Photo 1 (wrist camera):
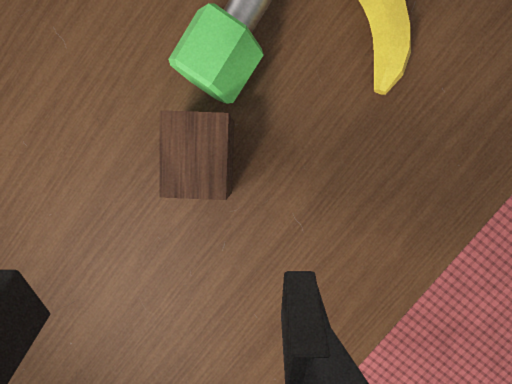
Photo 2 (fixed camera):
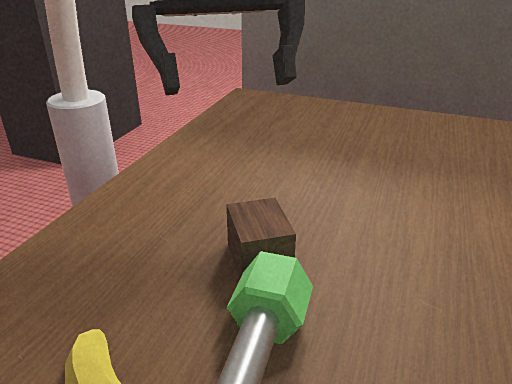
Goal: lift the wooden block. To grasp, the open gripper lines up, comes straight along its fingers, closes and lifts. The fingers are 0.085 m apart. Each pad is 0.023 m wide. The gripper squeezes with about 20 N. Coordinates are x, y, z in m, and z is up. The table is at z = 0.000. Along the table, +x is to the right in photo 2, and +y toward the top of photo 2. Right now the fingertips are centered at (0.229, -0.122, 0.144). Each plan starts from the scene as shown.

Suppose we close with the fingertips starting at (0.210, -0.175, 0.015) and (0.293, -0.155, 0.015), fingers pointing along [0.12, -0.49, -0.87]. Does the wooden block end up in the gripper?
Yes.

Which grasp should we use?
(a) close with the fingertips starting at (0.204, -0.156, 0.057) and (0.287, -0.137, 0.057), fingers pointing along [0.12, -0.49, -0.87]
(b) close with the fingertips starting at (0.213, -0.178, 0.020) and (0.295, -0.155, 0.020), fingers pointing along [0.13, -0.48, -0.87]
(b)

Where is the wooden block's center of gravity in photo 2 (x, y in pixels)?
(259, 239)

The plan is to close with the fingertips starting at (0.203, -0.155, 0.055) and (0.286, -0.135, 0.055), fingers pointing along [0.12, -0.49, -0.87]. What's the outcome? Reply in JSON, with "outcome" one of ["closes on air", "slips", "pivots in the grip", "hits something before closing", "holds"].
{"outcome": "closes on air"}

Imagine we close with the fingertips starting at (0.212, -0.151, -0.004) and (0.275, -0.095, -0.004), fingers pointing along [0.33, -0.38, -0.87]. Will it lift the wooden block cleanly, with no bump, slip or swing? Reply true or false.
false

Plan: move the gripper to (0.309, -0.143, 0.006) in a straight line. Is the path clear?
No

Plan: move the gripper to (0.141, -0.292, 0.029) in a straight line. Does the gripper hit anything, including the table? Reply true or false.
false

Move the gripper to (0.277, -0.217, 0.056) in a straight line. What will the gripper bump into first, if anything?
Nothing
